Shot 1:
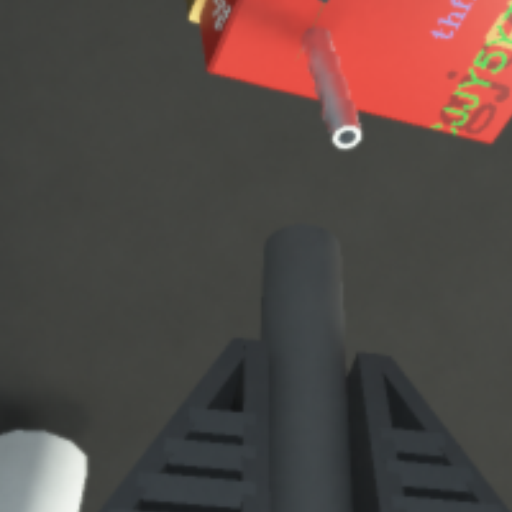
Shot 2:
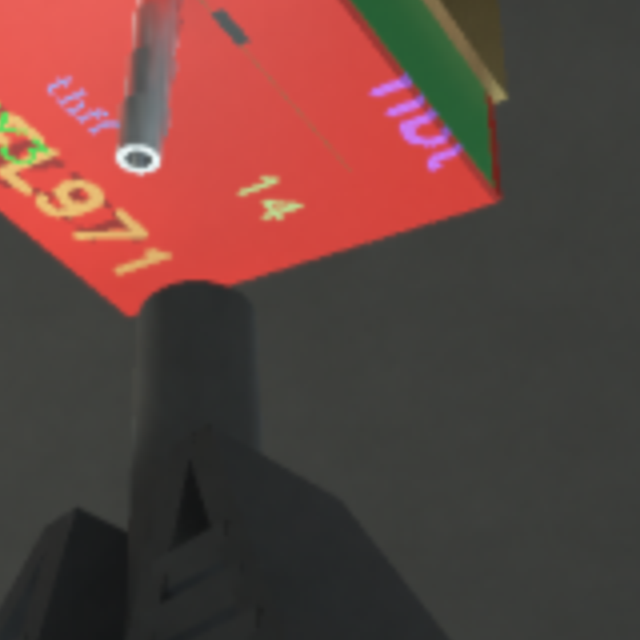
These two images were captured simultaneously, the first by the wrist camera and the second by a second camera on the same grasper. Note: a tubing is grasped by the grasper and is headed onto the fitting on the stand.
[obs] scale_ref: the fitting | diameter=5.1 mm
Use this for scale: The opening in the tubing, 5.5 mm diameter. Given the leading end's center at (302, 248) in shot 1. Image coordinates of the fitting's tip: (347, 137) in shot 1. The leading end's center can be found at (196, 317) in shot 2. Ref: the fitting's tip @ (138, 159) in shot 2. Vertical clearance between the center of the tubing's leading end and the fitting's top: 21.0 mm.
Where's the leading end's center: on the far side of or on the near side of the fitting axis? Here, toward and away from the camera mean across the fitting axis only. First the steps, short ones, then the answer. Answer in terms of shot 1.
Shot 1: leading end at (302, 248), fitting at (347, 137)
Shot 2: leading end at (196, 317), fitting at (138, 159)
Let g be the gap along the axis, d the offset away from shot 1's camera, and s the offset to the right in shot 1
s ≈ -9.2 mm
In shot 1 it looks 10.8 mm out along the axis: 0.67 g + 0.74 d + 0.04 s = 10.8
In shot 2 it looks 11.2 mm out along the axis: 0.78 g - 0.14 d + 0.62 s = 11.2
Solving: g = 21.0 mm, d = -3.9 mm
Answer: near side

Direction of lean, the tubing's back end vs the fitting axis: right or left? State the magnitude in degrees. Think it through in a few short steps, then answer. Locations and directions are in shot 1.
Leading end at (302, 248)
30 mm back along its center line: (302, 498)
If it were straight, that would be at (357, 492)
The difference has a component of 54.2 px left
At about 11.0 px/mm, that's 54.2 / 11.0 = 4.9 mm
Its back end leans asin(4.9 / 30) = 9° that way, so its leading end points right
Answer: left, 9 degrees
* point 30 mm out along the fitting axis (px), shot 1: (402, 308)
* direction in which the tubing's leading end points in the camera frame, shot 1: [0.00, -0.69, 0.73]
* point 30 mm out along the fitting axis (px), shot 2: (96, 463)
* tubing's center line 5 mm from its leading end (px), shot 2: (196, 369)
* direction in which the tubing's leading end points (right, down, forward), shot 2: [0.00, -0.69, 0.73]
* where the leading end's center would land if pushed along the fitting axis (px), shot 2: (216, 109)
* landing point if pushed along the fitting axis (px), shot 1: (276, 133)
